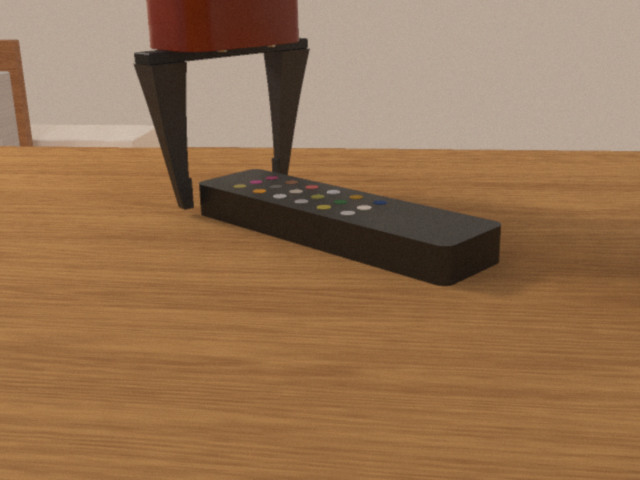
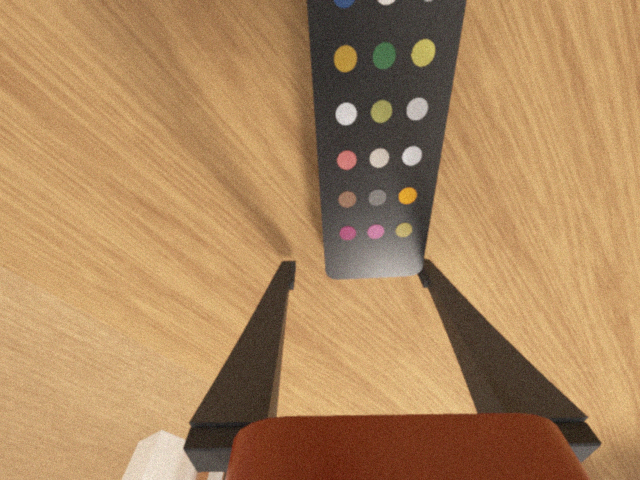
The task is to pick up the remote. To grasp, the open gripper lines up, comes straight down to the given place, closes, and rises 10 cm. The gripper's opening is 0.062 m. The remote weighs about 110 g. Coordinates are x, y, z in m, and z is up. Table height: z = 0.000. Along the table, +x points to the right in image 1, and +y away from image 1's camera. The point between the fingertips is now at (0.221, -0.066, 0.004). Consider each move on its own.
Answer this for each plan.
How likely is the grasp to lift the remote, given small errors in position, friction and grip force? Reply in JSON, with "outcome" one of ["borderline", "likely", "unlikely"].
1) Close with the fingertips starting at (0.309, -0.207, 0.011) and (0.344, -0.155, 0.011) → {"outcome": "likely"}
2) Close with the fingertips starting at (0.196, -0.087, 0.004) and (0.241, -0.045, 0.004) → {"outcome": "unlikely"}
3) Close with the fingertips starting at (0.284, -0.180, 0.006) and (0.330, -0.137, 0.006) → {"outcome": "likely"}
